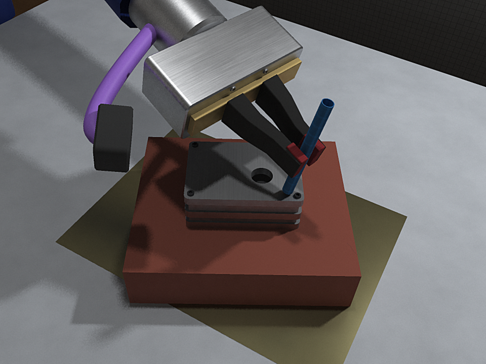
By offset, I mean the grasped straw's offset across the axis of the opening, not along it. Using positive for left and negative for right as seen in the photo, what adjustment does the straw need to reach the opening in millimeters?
+23 mm
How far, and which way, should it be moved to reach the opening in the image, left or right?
23 mm left
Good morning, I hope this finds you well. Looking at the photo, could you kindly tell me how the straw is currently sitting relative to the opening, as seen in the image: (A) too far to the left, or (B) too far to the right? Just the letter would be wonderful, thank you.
B
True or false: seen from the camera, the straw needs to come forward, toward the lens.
False
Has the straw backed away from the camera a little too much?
No
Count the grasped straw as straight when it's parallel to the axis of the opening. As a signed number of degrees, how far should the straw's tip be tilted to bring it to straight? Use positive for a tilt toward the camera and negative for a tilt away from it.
+1.7°
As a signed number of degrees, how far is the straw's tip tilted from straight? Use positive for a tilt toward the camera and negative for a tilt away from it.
-1.7°
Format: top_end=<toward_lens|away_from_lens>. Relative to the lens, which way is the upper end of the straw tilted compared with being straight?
top_end=toward_lens
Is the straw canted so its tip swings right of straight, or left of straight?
Left
